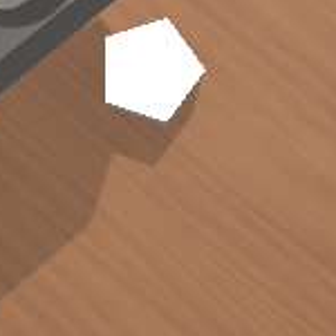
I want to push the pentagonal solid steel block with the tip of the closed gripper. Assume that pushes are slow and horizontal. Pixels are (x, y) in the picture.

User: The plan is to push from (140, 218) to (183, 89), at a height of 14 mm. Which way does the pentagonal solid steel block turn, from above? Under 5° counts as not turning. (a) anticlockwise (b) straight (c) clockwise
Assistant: a
